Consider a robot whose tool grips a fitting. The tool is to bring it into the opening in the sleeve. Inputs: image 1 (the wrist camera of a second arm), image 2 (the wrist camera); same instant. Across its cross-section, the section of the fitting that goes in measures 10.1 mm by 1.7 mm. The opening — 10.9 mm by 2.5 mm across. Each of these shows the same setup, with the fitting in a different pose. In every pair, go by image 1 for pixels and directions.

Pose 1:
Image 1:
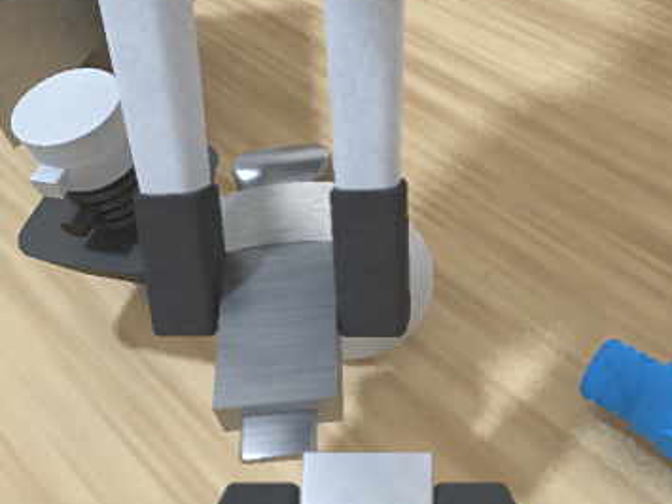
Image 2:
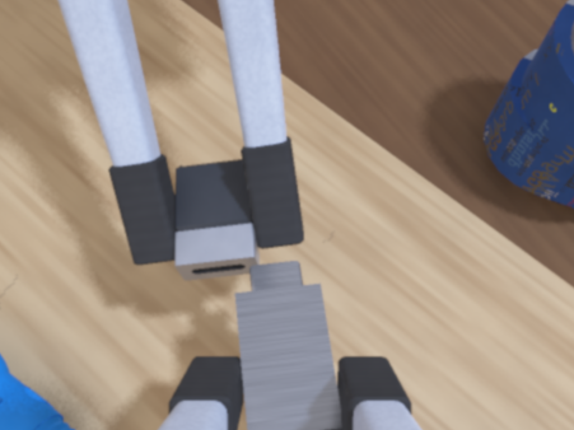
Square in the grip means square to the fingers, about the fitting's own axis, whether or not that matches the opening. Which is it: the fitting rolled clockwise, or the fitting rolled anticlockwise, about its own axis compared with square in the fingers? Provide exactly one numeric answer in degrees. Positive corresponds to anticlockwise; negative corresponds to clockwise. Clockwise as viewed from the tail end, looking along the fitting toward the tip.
0.0
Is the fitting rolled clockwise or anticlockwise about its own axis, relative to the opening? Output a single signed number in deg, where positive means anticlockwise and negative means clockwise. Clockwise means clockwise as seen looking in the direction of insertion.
-5.9
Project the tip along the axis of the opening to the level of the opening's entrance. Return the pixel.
(277, 463)

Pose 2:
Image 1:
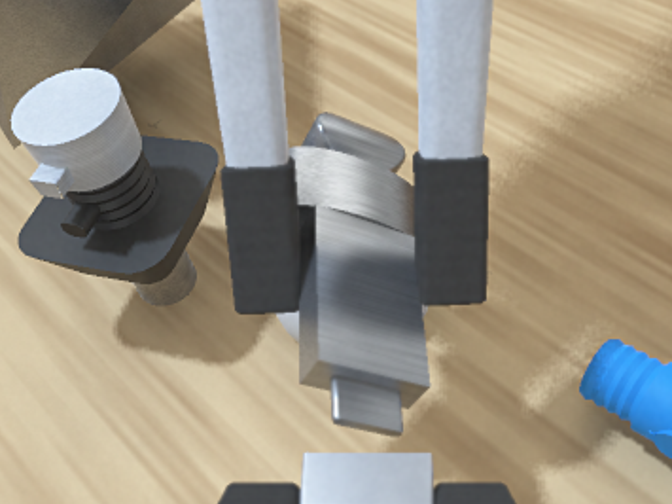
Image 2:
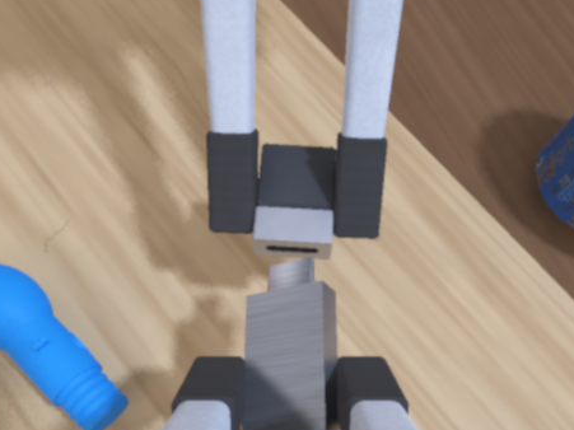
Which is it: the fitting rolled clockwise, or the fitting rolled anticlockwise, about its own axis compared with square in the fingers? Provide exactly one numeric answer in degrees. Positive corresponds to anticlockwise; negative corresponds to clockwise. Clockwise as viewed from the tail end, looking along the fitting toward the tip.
28.0
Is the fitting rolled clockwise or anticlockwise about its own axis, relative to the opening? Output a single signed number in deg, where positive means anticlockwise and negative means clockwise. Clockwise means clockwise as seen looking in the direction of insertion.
28.0
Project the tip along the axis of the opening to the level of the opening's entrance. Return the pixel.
(367, 458)
